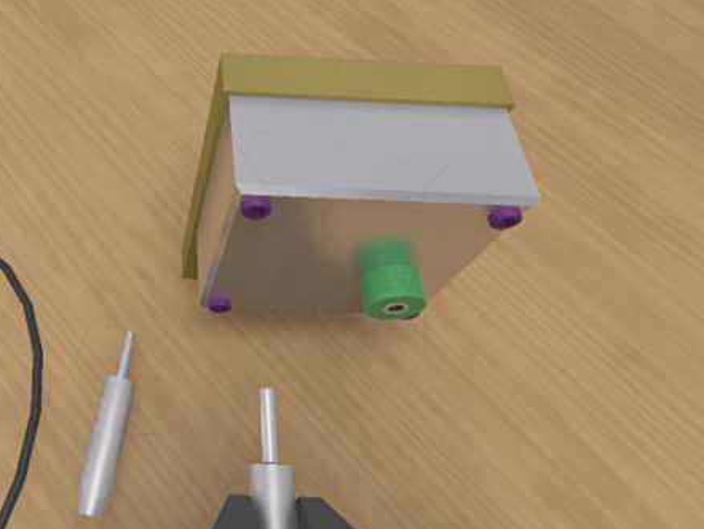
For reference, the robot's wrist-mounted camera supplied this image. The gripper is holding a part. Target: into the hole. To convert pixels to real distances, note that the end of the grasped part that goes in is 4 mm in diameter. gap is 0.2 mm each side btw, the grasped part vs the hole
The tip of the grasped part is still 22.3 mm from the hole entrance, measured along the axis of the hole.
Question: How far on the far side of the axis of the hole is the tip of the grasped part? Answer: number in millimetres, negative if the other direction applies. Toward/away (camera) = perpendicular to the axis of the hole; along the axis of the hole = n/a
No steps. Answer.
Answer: -11.9

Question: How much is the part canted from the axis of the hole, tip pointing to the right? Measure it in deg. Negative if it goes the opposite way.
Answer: +3

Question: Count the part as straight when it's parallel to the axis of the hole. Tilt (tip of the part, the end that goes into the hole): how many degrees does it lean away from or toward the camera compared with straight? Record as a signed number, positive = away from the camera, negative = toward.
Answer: -9°

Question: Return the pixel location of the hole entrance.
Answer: x=395, y=308

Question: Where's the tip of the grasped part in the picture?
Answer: x=266, y=387

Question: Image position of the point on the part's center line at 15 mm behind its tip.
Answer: x=269, y=451

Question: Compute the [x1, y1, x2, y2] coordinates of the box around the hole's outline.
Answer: [387, 305, 404, 311]

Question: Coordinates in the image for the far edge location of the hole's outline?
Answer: x=395, y=311

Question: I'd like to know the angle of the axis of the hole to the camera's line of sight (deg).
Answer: 67

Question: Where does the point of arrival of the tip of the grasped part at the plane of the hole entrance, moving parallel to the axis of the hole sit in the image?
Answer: x=259, y=305
